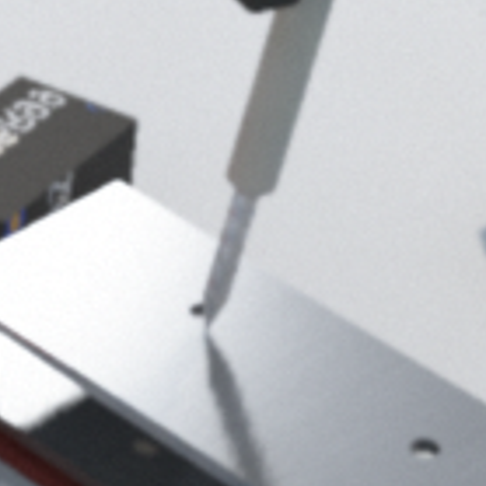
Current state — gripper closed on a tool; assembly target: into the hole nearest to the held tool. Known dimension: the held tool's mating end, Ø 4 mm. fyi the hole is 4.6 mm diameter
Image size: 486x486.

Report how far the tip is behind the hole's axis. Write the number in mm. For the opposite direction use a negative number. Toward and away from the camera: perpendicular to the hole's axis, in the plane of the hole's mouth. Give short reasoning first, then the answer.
Tip at [205, 329], hole at [203, 311]
Gap along the axis ≈ 0.2 mm
Pushed straight in, it lands at [205, 330]
Its miss has a component of 18.8 px toward the viewer
Scale that way ≈ 3.81 px/mm
Offset = 18.8 / 3.81 = 4.9 mm
Answer: -4.9
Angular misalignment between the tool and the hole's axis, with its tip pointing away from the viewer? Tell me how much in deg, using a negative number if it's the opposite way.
-4
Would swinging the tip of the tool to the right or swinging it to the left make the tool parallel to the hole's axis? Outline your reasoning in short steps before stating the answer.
Tip at [205, 329]
50 mm back along its center line: [289, 52]
If it were straight, that would be at [216, 54]
The difference has a component of 73.8 px to the right
At about 6.69 px/mm, that's 73.8 / 6.69 = 11.0 mm
Its tail end leans asin(11.0 / 50) = 13° that way, so its tip points to the left
Answer: right
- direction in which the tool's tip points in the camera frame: [-0.22, 0.91, 0.37]
